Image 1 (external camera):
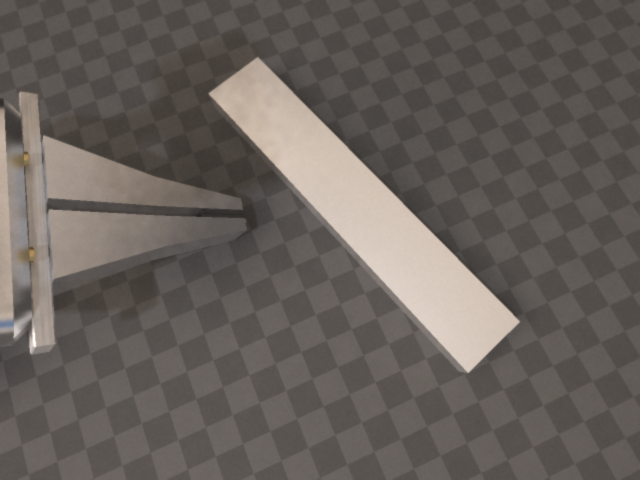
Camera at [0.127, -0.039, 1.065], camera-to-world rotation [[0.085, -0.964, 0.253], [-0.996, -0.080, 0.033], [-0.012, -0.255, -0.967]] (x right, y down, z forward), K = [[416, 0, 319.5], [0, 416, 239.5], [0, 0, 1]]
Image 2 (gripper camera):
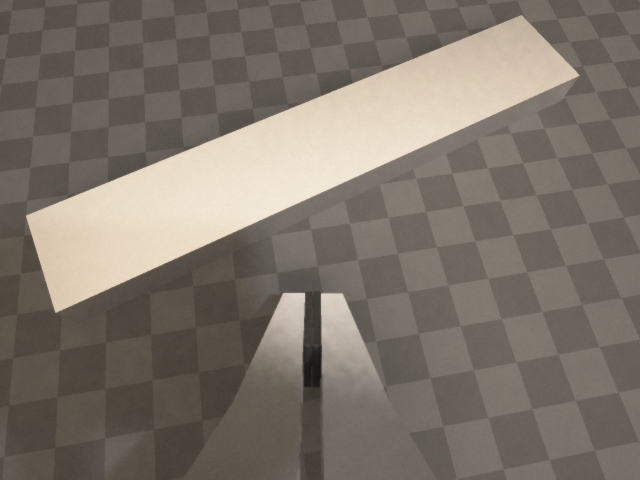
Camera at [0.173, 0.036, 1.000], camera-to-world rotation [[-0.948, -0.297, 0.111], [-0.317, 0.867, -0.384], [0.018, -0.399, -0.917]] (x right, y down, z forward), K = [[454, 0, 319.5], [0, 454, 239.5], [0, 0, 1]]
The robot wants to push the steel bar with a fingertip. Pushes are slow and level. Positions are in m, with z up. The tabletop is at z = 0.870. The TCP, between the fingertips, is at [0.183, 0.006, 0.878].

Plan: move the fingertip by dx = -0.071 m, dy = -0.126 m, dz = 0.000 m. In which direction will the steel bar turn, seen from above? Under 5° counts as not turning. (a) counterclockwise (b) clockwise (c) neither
c
